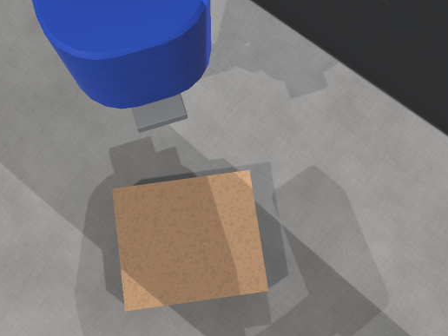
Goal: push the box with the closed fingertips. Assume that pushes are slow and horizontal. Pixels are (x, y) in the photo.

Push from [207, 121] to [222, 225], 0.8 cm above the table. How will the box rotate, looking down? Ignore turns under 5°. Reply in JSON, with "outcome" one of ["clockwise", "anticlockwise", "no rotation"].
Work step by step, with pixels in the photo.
In the photo, it goes mostly down.
The center of mass is at [189, 240].
The push's line passes right of the center of mass.
Pushing down, right of the center of mass, turns it clockwise.
Answer: {"outcome": "clockwise"}
